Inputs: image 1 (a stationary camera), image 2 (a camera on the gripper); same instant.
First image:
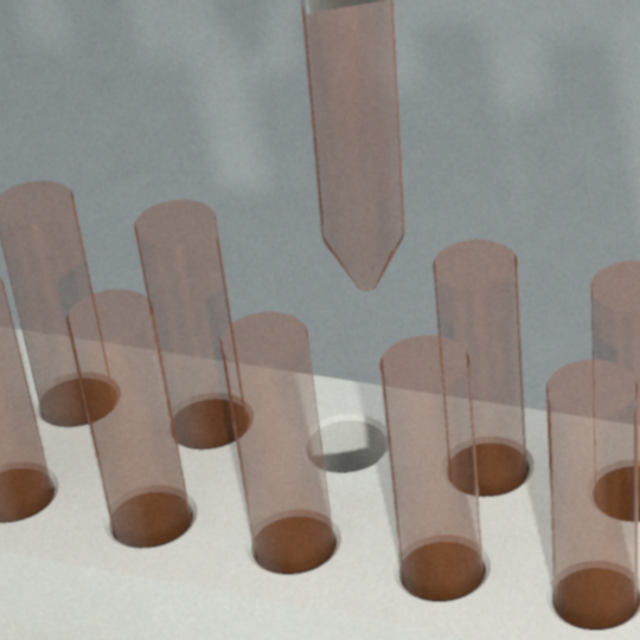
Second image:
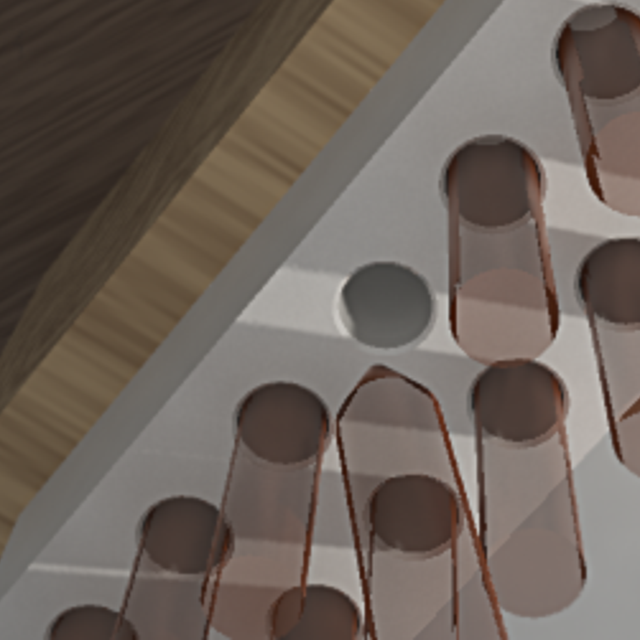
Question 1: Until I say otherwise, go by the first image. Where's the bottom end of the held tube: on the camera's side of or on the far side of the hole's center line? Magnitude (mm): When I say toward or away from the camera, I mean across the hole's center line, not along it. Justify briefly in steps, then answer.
The first image: tip at (366, 284), hole at (346, 443)
The second image: tip at (377, 375), hole at (385, 309)
Let g be the gap along the axis, d the offset away from the first image's camera, and s the offset to the right in the first image
s ≈ 7.2 mm
In the first image it looks 28.5 mm out along the axis: 0.76 g + 0.64 d - 0.01 s = 28.5
In the second image it looks -0.4 mm across the axis (right is positive): -0.98 d + 0.19 s = -0.4
Solving: g = 36.1 mm, d = 1.8 mm
=> 1.8 mm to the far side
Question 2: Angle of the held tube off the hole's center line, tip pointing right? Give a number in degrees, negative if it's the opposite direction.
-1
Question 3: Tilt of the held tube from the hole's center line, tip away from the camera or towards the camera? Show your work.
If it were straight, the held tube would be seen about 54° from end-on
It's seen about 45° from end-on
Its rear end leans 54 - 45 = 9° towards the camera, so its tip points away from the camera
=> Away
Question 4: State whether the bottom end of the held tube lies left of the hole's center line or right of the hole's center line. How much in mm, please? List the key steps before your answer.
Tip at (366, 284), hole at (346, 443)
Gap along the axis ≈ 35.9 mm
Pushed straight in, it lands at (382, 433)
Its miss has a component of 37.1 px right
Scale that way ≈ 5.16 px/mm
Offset = 37.1 / 5.16 = 7.2 mm
=> 7.2 mm right
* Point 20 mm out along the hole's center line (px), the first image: (336, 362)
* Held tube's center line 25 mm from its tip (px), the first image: (359, 182)
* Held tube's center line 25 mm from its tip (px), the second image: (400, 472)
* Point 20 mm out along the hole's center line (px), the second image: (381, 367)
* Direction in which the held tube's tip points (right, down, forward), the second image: [-0.14, -0.30, 0.94]
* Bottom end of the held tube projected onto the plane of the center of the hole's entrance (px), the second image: (385, 268)
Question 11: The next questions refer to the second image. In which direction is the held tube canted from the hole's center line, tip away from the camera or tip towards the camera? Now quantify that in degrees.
0°
